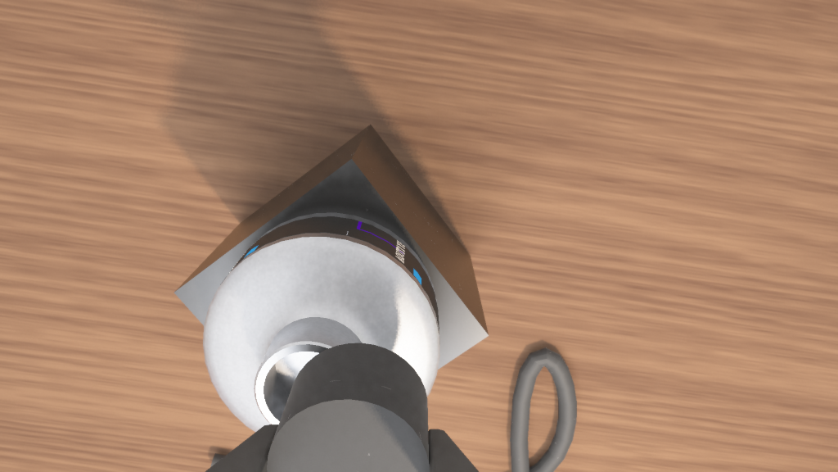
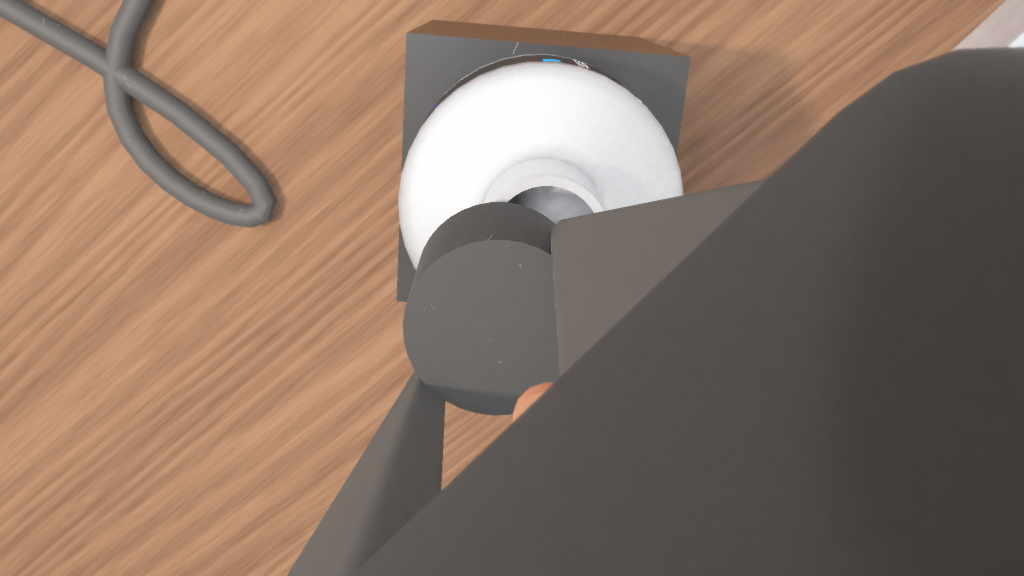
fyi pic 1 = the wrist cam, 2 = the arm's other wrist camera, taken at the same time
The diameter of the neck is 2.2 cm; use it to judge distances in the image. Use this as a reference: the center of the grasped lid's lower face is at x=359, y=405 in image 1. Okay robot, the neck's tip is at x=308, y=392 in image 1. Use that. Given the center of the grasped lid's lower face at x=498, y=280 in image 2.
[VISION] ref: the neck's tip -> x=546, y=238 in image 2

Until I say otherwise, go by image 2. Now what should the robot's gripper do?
Move the grasped lid 8.4 mm right and 6.0 mm toward the camera. Then push it straight on.
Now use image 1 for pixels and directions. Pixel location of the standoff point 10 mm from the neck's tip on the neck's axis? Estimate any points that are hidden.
x=300, y=419
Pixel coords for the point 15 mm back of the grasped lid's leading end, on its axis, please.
x=351, y=449
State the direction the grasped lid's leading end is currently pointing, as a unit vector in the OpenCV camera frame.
[0.00, -0.28, 0.96]
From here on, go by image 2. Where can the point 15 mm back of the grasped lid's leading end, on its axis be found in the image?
x=498, y=314
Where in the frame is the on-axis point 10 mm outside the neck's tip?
x=549, y=257
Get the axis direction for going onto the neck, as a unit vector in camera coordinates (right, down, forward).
[-0.01, -0.34, 0.94]
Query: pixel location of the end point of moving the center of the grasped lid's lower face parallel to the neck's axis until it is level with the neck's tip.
x=498, y=276
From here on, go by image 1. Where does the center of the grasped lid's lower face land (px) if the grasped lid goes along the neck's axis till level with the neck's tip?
x=359, y=399
